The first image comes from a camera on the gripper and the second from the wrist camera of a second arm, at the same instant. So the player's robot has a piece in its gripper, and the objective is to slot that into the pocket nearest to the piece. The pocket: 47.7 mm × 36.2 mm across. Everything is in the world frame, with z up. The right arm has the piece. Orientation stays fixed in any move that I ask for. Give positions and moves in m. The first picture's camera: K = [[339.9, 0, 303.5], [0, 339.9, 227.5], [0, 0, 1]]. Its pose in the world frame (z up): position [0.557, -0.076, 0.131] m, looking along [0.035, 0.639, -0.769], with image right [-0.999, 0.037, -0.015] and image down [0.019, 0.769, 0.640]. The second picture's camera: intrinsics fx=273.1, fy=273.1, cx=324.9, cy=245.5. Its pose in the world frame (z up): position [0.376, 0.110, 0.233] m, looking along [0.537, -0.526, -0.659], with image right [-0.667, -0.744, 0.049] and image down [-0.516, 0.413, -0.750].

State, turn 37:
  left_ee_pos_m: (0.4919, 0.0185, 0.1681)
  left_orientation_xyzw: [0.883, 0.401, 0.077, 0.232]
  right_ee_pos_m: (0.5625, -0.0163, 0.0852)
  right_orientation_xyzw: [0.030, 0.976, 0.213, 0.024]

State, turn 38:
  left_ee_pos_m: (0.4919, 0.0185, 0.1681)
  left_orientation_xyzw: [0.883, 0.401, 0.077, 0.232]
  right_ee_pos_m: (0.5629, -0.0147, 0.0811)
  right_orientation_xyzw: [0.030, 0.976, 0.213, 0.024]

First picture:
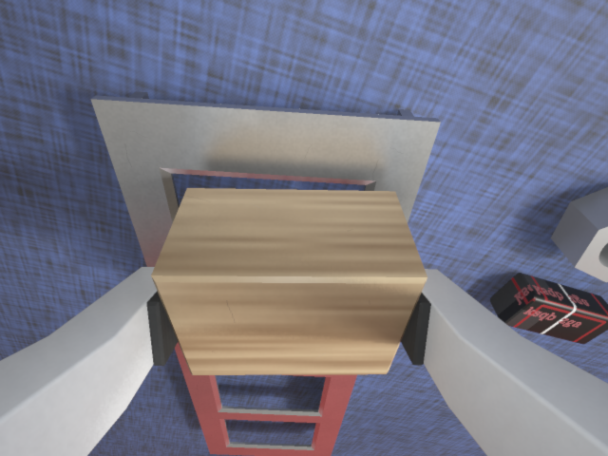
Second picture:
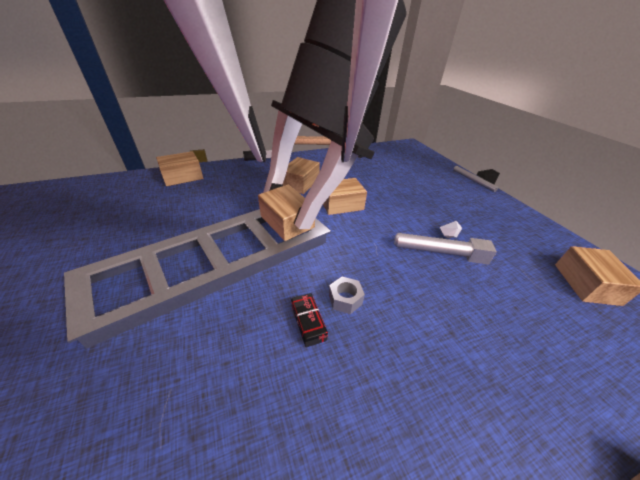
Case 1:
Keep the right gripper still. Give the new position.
(0.5629, -0.0147, 0.0811)
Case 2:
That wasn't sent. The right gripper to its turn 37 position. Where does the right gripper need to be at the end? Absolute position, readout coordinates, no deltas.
(0.5625, -0.0163, 0.0852)
